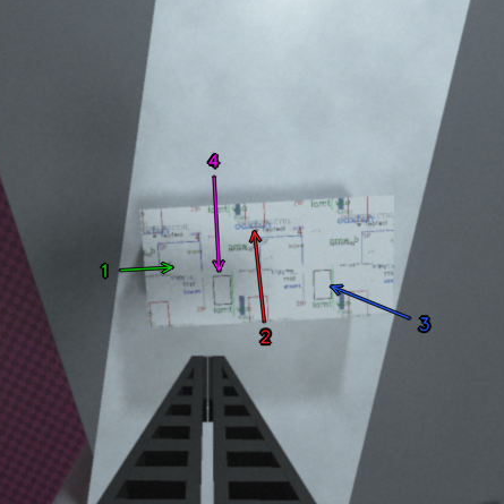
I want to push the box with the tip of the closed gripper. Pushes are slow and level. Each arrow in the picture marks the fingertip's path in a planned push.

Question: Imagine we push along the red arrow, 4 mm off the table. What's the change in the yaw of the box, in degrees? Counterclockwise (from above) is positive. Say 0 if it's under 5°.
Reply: 0
